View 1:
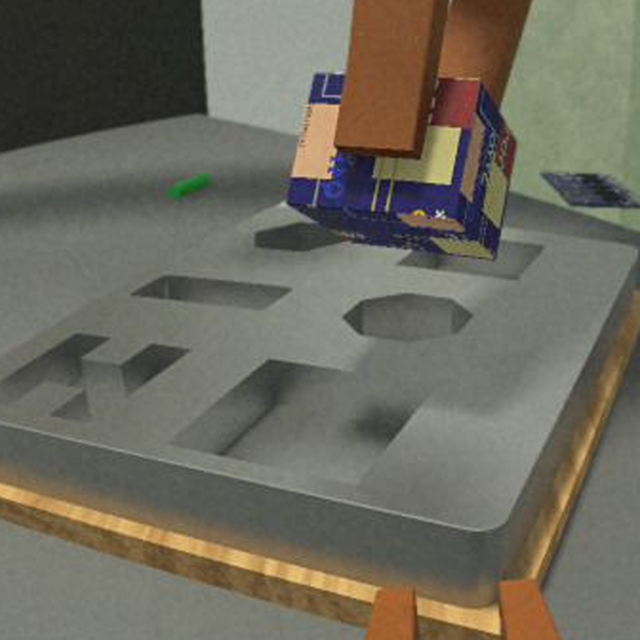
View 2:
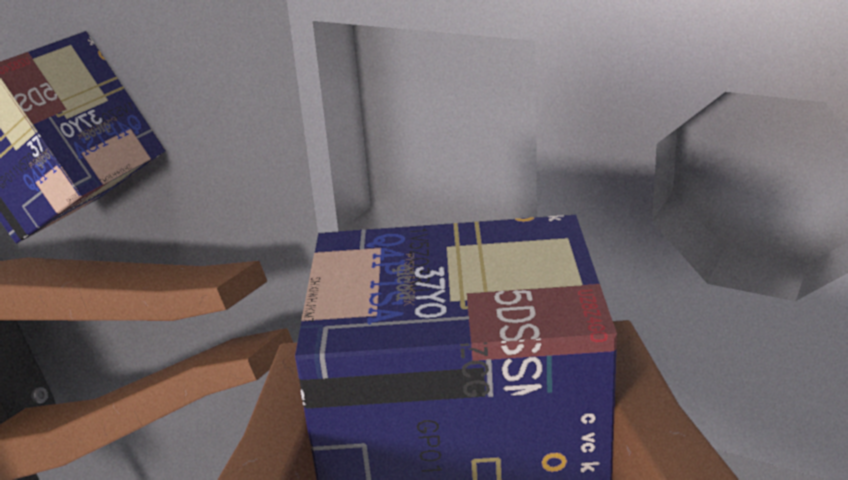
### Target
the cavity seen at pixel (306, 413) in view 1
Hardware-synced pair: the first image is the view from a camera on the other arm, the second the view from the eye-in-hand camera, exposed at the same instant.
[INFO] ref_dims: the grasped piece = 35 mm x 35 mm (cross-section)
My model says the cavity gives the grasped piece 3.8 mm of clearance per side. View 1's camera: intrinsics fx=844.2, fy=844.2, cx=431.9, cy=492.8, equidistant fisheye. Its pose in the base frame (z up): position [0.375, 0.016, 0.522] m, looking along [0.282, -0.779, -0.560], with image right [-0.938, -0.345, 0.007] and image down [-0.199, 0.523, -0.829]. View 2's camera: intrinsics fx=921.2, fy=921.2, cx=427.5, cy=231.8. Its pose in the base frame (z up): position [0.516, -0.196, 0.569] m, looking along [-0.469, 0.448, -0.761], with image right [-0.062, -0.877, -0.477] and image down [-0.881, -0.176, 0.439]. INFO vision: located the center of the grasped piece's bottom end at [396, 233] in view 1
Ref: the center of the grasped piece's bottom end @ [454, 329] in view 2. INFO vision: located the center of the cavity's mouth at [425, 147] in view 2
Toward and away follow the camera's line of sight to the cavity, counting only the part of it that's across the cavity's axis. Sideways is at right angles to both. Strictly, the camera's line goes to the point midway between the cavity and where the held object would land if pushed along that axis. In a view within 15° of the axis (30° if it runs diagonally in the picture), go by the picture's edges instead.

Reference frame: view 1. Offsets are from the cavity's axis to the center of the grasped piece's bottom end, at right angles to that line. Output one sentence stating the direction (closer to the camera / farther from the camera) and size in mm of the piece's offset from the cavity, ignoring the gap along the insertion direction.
The piece is 15.0 mm farther from the camera.
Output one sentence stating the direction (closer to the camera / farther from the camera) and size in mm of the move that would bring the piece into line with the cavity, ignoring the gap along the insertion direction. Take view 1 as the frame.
Move it 15.0 mm closer to the camera.
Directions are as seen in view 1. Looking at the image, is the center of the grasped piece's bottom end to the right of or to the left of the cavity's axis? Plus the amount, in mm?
Right, 20.2 mm
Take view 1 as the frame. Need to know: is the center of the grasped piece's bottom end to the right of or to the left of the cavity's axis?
Right
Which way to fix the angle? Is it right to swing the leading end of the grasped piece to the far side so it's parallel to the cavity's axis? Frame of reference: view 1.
Yes
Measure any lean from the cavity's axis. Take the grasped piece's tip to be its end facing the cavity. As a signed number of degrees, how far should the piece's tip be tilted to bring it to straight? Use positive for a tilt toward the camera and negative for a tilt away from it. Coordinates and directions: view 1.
-27°
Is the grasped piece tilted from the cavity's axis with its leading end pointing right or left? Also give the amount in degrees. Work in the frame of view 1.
Left, 13°
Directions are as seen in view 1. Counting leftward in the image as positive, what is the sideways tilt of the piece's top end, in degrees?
-13°
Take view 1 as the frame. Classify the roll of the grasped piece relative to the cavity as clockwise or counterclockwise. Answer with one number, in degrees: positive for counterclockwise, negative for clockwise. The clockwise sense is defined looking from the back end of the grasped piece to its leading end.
1
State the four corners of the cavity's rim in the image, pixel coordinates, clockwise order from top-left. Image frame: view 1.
[165, 444], [269, 358], [436, 386], [356, 485]
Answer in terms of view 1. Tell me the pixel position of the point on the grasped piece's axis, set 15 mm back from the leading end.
[409, 166]
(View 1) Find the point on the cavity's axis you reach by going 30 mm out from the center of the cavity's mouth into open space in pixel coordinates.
[296, 277]
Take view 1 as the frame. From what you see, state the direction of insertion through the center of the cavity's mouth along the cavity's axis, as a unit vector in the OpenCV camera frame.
[-0.01, 0.83, 0.56]
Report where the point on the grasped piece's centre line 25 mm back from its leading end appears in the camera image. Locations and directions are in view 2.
[462, 446]
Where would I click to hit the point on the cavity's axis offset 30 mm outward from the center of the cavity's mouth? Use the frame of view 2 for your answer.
[330, 220]
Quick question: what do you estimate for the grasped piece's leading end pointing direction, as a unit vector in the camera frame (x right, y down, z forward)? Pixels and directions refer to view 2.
[-0.02, -0.47, 0.88]
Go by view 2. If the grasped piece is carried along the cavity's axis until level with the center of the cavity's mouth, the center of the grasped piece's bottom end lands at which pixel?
[543, 227]
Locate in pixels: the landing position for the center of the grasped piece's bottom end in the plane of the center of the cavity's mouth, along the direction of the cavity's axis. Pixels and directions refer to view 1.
[398, 377]
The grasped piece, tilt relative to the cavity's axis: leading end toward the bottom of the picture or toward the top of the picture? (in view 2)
Up
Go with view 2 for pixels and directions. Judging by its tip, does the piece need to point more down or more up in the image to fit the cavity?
down
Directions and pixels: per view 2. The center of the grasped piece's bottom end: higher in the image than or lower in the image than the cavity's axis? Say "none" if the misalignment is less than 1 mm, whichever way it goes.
Lower
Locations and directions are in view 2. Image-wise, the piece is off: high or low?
Low
